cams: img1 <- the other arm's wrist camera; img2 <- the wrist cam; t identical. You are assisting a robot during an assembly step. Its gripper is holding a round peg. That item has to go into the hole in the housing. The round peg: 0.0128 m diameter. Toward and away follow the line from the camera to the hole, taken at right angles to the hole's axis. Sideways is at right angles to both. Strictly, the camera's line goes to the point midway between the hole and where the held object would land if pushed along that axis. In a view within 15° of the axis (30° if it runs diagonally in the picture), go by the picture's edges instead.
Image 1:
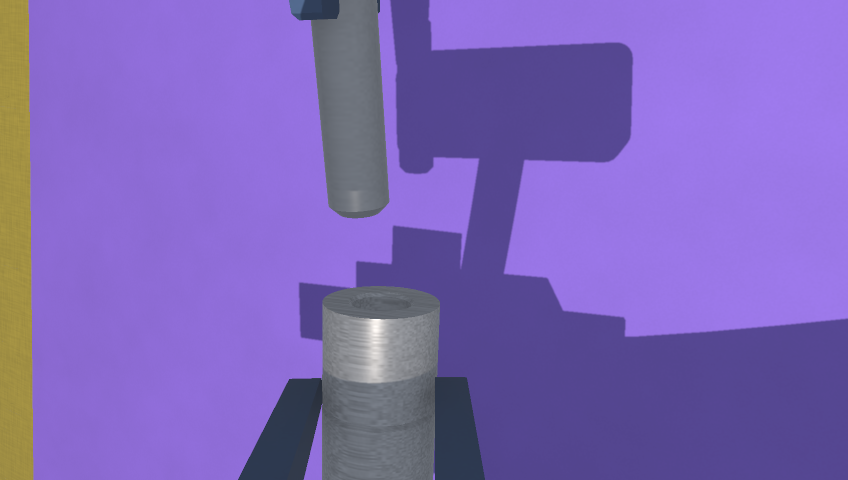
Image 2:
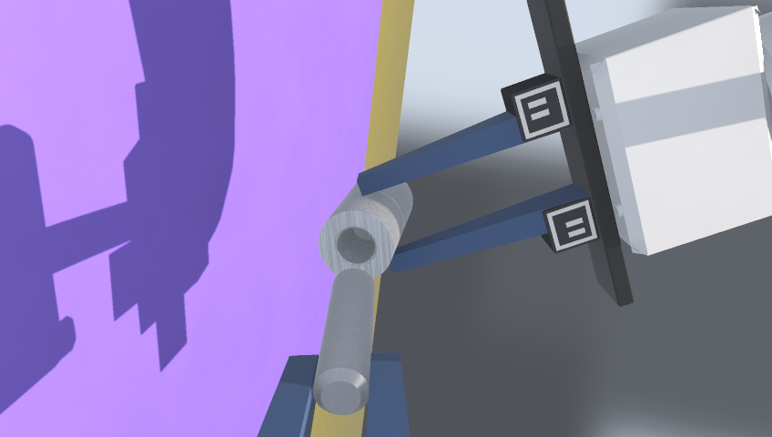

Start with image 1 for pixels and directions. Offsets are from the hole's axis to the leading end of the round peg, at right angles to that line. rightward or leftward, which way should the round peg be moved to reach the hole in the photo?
rightward
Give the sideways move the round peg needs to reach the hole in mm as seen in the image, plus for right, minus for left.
+5.1 mm
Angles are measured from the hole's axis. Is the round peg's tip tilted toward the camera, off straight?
No.
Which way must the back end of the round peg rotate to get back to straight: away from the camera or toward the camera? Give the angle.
Away from the camera, 8.5°
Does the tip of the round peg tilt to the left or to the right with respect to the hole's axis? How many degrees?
Right, 4.9°
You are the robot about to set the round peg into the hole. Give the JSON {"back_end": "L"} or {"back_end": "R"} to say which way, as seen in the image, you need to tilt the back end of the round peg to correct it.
{"back_end": "R"}
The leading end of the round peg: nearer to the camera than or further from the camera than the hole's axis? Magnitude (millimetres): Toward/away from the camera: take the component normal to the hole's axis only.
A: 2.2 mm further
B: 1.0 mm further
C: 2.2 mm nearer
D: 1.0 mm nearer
C
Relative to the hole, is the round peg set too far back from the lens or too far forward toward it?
Too far forward toward the lens, 2.2 mm.
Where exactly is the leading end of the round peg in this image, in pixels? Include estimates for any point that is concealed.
[359, 212]
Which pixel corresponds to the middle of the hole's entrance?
[381, 301]
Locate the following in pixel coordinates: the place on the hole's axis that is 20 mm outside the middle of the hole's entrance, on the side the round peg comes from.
[383, 211]
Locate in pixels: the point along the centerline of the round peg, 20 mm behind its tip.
[352, 116]
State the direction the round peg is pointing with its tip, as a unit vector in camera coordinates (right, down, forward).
[0.04, 0.94, 0.33]
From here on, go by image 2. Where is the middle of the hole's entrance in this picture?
[355, 246]
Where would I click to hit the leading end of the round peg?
[354, 284]
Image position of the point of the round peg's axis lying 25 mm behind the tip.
[348, 328]
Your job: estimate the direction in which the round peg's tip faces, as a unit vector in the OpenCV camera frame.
[0.00, -0.36, 0.93]
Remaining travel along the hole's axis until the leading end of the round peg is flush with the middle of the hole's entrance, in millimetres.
20.1 mm
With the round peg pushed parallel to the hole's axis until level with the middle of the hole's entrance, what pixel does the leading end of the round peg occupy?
[367, 257]
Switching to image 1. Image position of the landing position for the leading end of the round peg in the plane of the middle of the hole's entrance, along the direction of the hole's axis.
[358, 303]
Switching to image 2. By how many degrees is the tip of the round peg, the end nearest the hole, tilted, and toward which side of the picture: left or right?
9.1° to the left
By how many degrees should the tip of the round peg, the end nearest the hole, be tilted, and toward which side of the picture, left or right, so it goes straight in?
9.1° to the right
